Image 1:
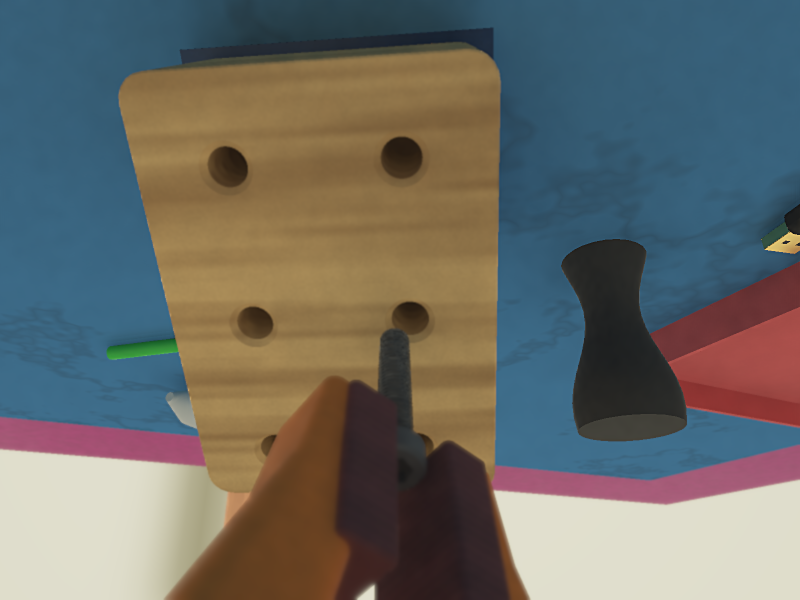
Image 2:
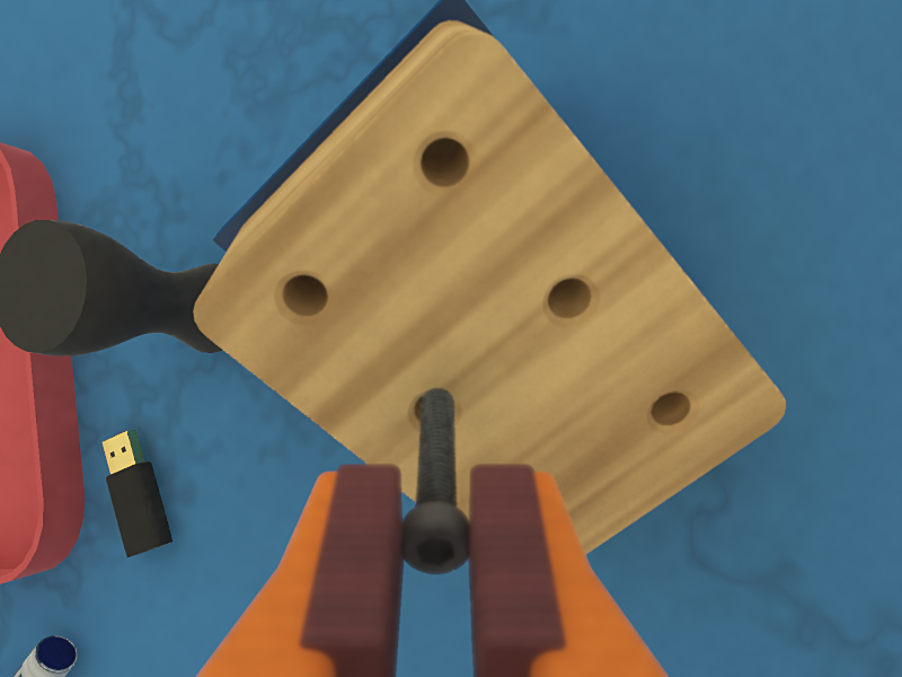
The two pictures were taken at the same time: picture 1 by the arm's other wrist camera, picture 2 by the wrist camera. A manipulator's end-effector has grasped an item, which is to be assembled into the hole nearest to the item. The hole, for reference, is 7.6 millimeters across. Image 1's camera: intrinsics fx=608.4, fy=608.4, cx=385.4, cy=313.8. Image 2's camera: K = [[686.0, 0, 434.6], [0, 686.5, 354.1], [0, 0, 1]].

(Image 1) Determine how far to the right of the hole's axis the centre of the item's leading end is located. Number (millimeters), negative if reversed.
-2.7
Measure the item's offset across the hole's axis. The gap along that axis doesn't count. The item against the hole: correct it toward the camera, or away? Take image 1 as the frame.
toward the camera
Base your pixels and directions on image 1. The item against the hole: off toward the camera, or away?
away
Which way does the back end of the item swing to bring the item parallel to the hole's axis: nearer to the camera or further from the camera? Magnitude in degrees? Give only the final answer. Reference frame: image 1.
nearer, 2.2°
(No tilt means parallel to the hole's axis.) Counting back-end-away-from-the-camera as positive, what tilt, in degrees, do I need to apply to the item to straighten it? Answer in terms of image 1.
-2.2 degrees
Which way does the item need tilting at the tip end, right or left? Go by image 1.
Right
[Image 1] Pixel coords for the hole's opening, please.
(410, 321)
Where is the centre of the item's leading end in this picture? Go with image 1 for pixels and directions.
(394, 340)
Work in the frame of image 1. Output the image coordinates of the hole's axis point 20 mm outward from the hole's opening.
(406, 372)
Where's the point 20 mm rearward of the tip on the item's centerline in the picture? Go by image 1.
(394, 400)
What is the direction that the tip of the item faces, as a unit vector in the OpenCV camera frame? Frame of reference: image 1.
[0.01, -0.47, 0.88]
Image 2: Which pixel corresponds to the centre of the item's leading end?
(437, 401)
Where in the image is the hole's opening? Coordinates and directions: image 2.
(434, 412)
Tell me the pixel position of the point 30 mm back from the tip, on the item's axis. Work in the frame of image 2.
(436, 514)
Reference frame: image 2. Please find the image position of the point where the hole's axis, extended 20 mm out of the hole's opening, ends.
(442, 480)
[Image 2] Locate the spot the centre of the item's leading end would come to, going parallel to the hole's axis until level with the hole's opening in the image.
(436, 393)
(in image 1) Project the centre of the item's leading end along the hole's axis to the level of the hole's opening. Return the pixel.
(395, 334)
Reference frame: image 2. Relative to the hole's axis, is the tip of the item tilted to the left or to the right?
right
